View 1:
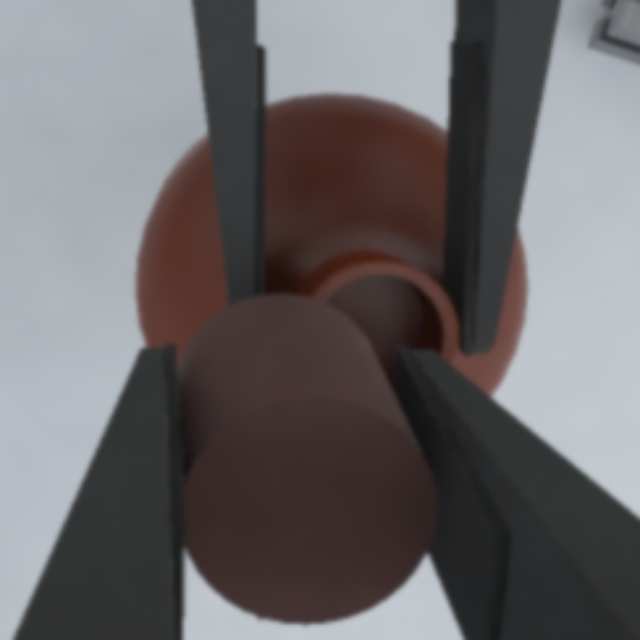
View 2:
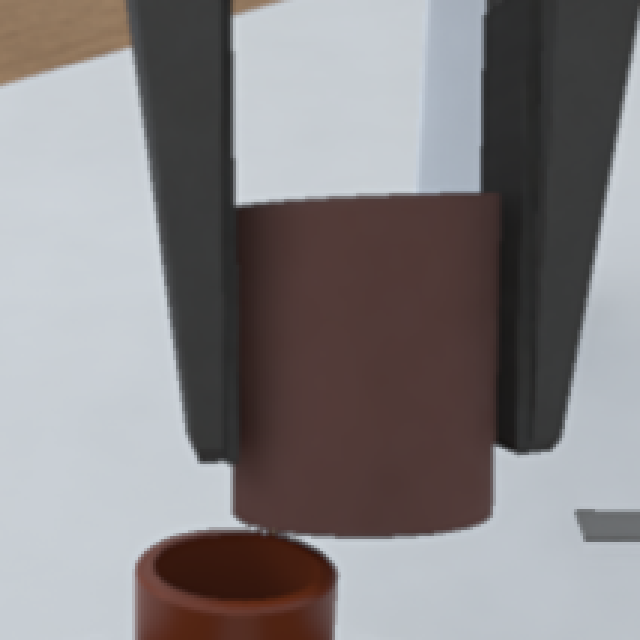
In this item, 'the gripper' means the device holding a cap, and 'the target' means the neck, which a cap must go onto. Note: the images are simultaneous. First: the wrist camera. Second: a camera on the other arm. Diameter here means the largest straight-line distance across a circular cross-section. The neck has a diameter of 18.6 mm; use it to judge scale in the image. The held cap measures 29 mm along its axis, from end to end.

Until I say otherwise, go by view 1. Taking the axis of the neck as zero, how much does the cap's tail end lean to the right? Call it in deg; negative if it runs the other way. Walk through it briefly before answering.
Leading end at (276, 389)
20 mm back along its center line: (296, 470)
If it were straight, that would be at (293, 431)
The difference has a component of 4.6 px to the right
At about 10.0 px/mm, that's 4.6 / 10.0 = 0.5 mm
Its tail end leans asin(0.5 / 20) = 1° that way, so its leading end points to the left
Answer: 1

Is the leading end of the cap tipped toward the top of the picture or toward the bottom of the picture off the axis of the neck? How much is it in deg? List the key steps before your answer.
Leading end at (276, 389)
20 mm back along its center line: (296, 470)
If it were straight, that would be at (293, 431)
The difference has a component of 40.0 px toward the bottom of the picture
At about 9.7 px/mm, that's 40.0 / 9.7 = 4.1 mm
Its tail end leans asin(4.1 / 20) = 12° that way, so its leading end points toward the top of the picture
Answer: 12° up

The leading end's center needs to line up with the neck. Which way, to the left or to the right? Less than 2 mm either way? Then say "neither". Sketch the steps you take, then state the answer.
Leading end at (276, 389), neck at (379, 337)
Gap along the axis ≈ 2.6 mm
Pushed straight on, it lands at (275, 384)
Its miss has a component of 103.5 px to the left
Scale that way ≈ 8.47 px/mm
Offset = 103.5 / 8.47 = 12.2 mm
Answer: Right

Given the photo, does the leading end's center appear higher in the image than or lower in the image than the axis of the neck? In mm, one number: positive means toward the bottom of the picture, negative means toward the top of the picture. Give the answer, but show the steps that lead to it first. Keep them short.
Leading end at (276, 389), neck at (379, 337)
Gap along the axis ≈ 2.6 mm
Pushed straight on, it lands at (275, 384)
Its miss has a component of 48.5 px toward the bottom of the picture
Scale that way ≈ 8.25 px/mm
Offset = 48.5 / 8.25 = 5.9 mm
Answer: 5.9
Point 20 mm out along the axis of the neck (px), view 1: (412, 370)
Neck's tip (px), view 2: (235, 565)
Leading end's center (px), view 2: (360, 514)
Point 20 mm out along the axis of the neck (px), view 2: (242, 353)
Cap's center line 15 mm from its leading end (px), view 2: (360, 354)
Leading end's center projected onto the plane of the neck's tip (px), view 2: (358, 539)
